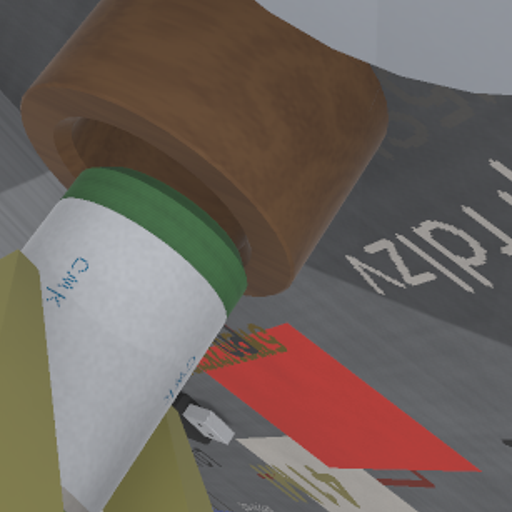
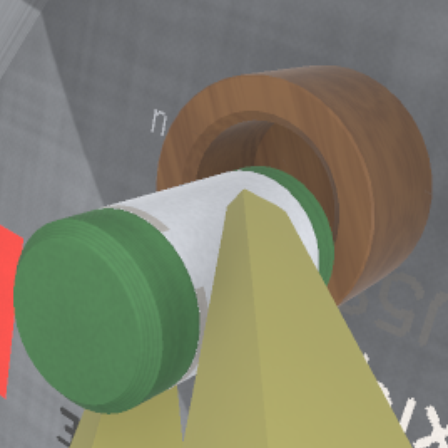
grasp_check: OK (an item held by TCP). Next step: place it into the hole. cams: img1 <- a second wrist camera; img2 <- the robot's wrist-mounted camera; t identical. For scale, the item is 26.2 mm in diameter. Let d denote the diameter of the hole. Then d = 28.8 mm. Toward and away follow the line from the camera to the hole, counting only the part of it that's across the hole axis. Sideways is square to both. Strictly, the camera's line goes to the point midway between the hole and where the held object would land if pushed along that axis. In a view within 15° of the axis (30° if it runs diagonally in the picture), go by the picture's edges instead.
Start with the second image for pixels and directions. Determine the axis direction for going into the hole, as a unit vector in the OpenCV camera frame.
[0.62, -0.08, 0.78]
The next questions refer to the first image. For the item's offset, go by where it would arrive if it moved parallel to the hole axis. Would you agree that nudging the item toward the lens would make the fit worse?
Yes
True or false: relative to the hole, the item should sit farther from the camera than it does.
True
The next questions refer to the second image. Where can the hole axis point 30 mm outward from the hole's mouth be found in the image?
(144, 243)
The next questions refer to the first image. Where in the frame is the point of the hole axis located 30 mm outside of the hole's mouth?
(20, 373)
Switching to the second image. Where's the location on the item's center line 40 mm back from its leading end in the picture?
(110, 307)
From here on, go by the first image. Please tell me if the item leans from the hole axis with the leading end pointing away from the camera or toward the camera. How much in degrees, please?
0°
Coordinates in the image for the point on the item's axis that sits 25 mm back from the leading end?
(58, 377)
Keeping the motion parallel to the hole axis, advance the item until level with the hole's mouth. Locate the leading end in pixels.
(182, 202)
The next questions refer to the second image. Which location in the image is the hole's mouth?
(255, 204)
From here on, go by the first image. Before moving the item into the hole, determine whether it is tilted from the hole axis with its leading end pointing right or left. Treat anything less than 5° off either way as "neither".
neither
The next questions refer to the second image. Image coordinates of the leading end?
(270, 241)
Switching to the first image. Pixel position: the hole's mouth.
(148, 196)
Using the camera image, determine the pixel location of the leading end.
(168, 221)
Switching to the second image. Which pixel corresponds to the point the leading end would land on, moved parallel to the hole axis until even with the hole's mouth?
(281, 236)
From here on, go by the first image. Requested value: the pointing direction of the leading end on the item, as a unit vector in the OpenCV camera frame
[0.58, -0.74, 0.34]
